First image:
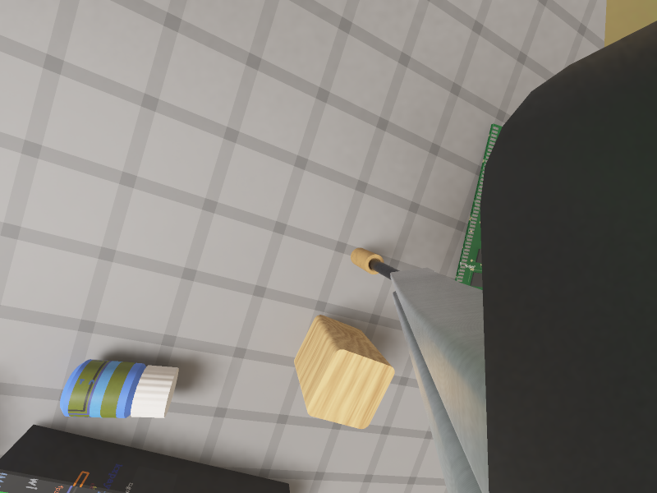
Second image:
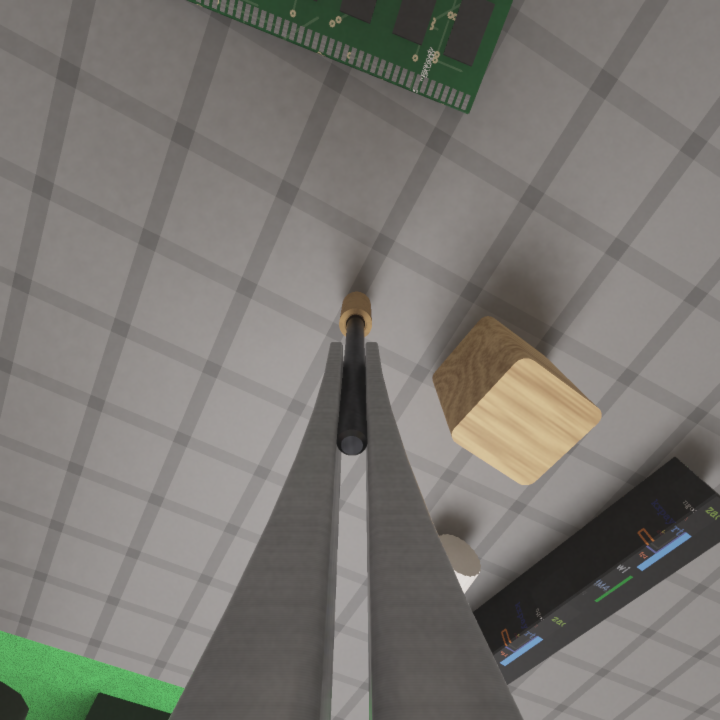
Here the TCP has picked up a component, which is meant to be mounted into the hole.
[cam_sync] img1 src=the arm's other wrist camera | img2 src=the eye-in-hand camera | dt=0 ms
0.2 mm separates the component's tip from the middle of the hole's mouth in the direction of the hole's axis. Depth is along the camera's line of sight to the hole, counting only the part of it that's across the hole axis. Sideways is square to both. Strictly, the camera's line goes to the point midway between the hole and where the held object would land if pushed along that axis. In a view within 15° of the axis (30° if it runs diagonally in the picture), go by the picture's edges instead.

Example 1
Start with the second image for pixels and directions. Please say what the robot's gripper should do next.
It's lined up and straight, so slide it straight in.
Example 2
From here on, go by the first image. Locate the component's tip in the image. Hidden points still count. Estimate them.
x=374, y=264
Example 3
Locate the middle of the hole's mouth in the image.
x=374, y=264
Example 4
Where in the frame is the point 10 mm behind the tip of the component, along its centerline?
x=384, y=269
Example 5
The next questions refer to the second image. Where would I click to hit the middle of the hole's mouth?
x=355, y=324
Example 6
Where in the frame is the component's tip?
x=355, y=324
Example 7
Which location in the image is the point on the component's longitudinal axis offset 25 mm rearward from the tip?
x=354, y=358
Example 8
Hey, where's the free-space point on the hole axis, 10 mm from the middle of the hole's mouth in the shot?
x=354, y=336
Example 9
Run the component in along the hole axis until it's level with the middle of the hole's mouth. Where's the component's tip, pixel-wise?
x=355, y=324
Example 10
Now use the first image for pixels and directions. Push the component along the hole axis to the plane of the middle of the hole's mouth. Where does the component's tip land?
x=374, y=264
